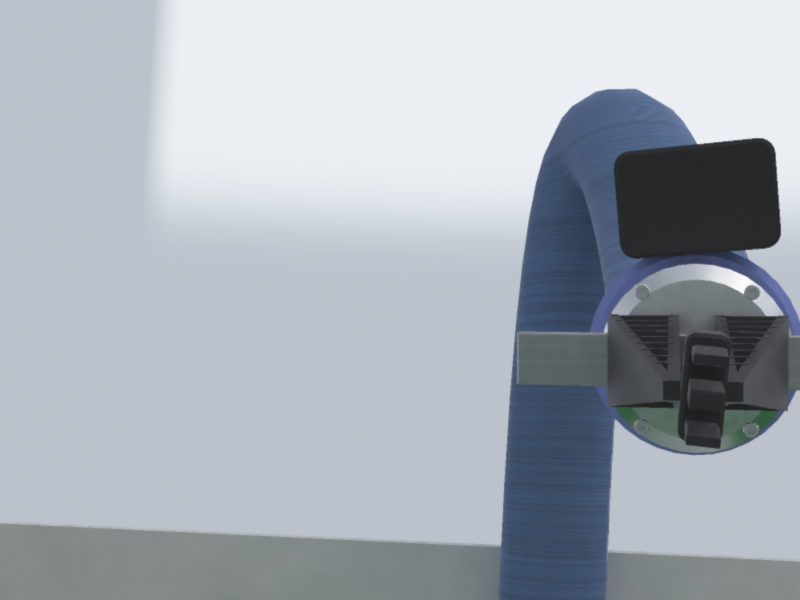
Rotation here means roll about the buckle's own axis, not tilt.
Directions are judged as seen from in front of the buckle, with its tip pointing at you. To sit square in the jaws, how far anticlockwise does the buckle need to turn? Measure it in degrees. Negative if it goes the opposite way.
5
